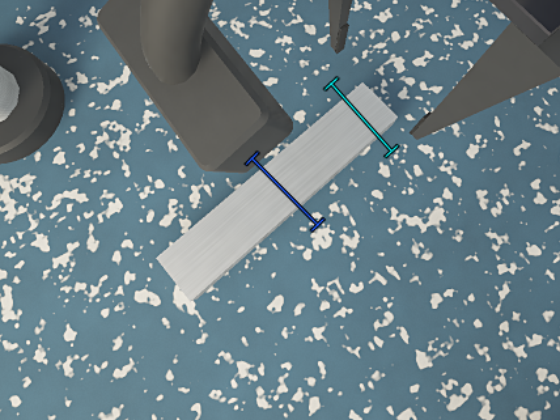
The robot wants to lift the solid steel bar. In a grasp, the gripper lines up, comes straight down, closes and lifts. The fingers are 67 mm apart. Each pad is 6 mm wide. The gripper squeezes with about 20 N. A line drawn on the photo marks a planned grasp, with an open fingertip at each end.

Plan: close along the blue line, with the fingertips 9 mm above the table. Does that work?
Yes
